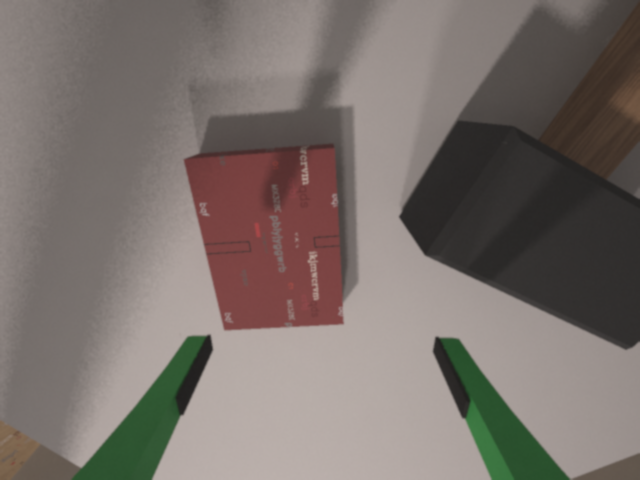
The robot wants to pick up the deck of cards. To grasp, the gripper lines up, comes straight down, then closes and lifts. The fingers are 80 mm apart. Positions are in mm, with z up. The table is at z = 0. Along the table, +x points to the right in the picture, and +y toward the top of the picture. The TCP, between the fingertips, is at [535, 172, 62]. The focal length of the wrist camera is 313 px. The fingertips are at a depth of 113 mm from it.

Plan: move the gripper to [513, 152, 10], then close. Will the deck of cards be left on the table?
No

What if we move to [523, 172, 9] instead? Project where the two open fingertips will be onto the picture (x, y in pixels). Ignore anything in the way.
[224, 270] and [378, 271]

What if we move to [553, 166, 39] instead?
[272, 317] and [456, 318]

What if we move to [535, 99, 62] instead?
[234, 469] and [410, 472]

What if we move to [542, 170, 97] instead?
[199, 439] and [504, 442]

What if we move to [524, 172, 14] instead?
[222, 275] and [381, 277]

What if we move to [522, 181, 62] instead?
[174, 321] and [402, 323]

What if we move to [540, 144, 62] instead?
[236, 397] and [438, 399]
